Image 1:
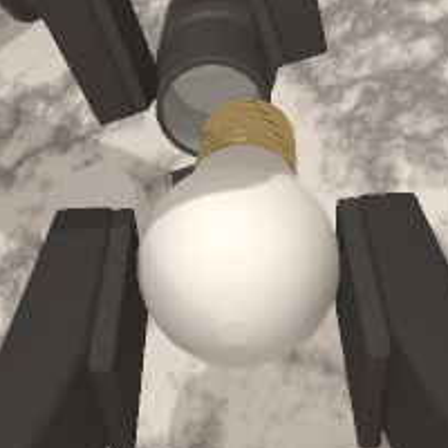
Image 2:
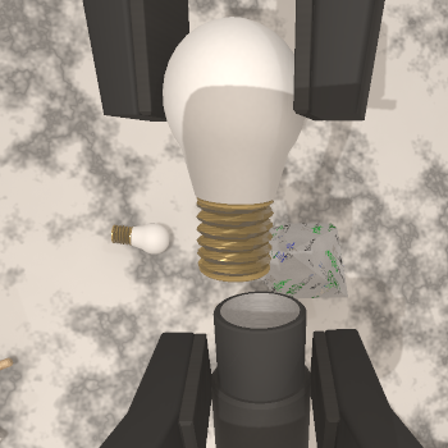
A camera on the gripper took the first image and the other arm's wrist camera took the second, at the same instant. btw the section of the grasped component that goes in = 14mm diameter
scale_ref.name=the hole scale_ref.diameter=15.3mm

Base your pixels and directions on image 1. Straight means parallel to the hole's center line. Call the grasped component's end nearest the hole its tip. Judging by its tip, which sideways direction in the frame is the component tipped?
Right
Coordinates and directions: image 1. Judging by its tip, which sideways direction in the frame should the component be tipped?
Left
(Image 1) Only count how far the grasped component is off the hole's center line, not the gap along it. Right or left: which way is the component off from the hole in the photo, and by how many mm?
Right, 5.3 mm
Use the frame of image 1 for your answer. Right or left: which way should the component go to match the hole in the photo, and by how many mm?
Left, 5.3 mm
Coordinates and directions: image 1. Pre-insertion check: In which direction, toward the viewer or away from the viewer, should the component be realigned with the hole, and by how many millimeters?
Toward the viewer, 0.6 mm
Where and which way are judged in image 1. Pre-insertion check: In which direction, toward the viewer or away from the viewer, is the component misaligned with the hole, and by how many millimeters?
Away from the viewer, 0.6 mm
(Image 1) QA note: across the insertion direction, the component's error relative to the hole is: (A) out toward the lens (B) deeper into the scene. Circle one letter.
B
